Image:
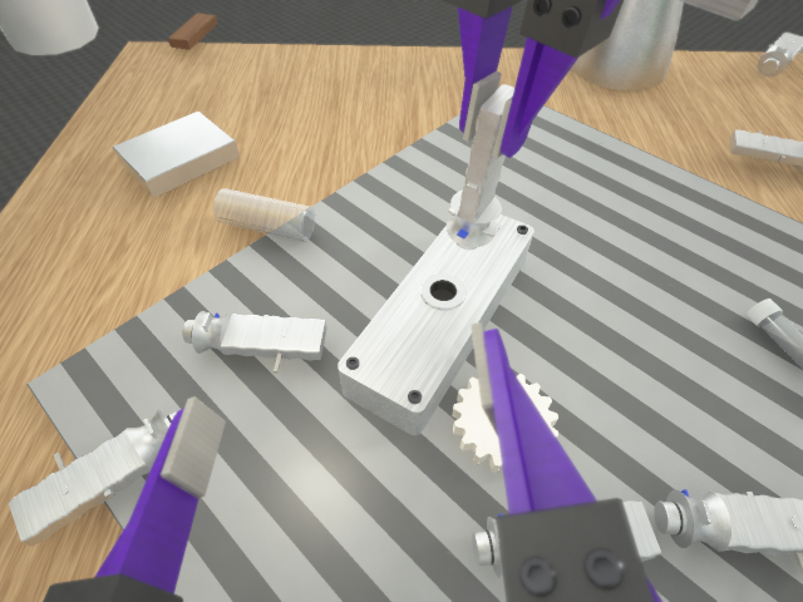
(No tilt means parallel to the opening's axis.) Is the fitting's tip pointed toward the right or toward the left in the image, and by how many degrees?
Toward the left, 3°

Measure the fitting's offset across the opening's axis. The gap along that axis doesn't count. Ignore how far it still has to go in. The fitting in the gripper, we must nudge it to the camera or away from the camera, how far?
To the camera, 2.7 mm.

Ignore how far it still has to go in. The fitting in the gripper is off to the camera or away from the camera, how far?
Away from the camera, 2.7 mm.

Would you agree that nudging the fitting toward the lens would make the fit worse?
No

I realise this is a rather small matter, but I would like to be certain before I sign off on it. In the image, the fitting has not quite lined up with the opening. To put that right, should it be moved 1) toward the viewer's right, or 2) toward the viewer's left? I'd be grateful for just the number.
2

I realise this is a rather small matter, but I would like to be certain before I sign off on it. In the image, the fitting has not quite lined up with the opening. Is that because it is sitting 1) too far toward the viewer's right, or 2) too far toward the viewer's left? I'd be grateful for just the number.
1
